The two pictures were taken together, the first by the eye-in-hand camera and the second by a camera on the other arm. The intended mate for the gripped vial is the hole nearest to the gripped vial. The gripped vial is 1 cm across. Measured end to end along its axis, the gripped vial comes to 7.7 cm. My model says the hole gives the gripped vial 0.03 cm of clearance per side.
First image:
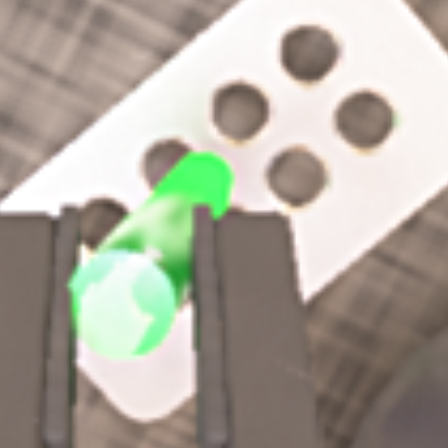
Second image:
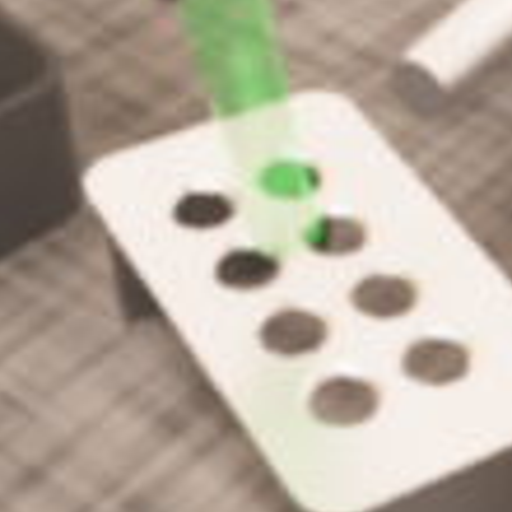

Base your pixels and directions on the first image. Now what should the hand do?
Swing the gripped vial's back end 12° to the right and 5° toward the bottom of the picture, pivoting on its tip. Shift the gripped vial 4.0 mm to the left and 1.6 mm toward the bottom of the picture. Then push it straight in.
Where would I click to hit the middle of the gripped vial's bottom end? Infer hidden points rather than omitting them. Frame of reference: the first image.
[204, 181]
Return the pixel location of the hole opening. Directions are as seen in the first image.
[172, 170]
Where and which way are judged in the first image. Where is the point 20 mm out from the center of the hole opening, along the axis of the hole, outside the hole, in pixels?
[182, 198]
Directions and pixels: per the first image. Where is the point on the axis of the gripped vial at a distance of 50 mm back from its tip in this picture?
[162, 244]
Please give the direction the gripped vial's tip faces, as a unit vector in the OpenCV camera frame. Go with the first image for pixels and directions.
[0.18, -0.02, 0.98]
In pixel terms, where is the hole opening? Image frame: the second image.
[293, 327]
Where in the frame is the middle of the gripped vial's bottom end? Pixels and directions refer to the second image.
[285, 234]
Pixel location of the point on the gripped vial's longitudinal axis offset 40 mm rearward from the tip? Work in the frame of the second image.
[236, 52]
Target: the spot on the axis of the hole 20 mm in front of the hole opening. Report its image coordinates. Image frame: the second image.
[289, 231]
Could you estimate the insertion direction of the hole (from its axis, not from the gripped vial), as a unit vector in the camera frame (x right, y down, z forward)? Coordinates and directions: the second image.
[-0.06, 0.71, 0.70]
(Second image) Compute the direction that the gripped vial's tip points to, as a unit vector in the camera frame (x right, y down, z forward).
[0.05, 0.56, 0.82]
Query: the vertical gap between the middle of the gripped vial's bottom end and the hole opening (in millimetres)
15.5 mm
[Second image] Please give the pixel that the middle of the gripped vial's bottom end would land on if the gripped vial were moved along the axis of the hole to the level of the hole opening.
[288, 307]
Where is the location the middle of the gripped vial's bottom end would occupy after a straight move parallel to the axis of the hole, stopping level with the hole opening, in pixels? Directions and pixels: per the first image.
[194, 161]
